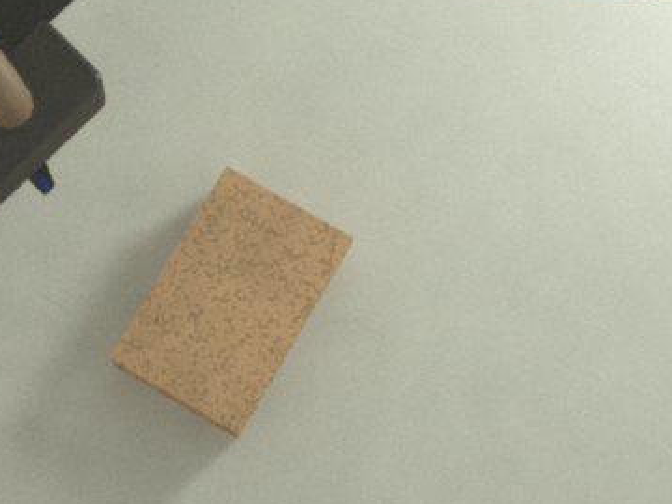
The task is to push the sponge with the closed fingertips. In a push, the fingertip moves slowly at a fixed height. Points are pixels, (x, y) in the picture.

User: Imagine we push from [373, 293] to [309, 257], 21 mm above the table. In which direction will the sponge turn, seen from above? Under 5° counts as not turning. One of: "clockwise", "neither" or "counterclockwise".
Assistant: counterclockwise
